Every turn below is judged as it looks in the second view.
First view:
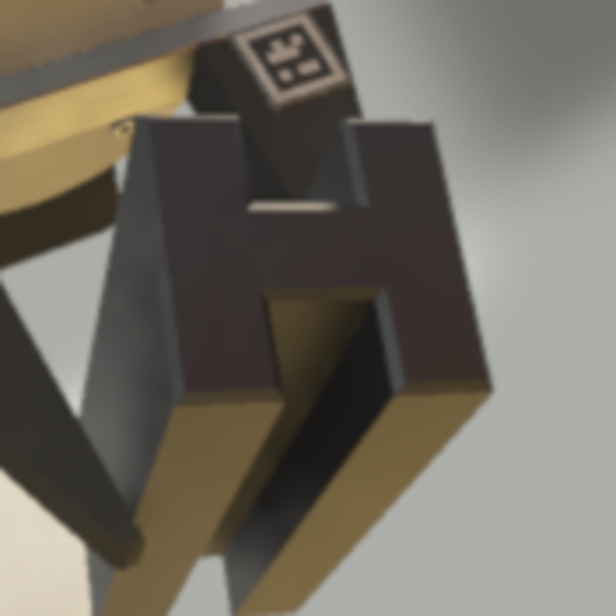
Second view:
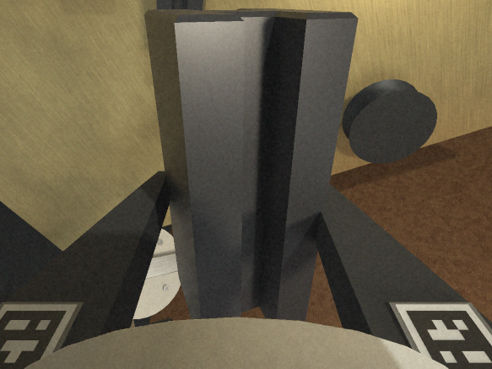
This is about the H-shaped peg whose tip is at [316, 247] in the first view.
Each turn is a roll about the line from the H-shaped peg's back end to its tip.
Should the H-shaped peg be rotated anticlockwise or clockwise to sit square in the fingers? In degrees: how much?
Clockwise, 22 deg
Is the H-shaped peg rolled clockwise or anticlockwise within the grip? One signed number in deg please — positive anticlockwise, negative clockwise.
22
